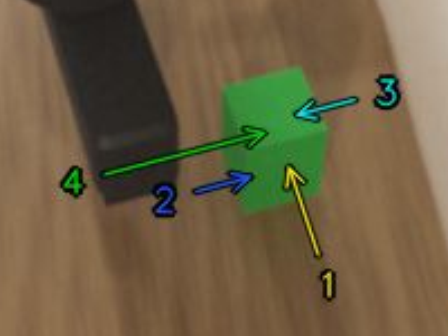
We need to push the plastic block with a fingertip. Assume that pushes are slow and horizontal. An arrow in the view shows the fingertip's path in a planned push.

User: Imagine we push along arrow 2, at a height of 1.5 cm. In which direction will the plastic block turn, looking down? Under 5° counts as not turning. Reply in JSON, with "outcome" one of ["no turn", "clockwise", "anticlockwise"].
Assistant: {"outcome": "anticlockwise"}
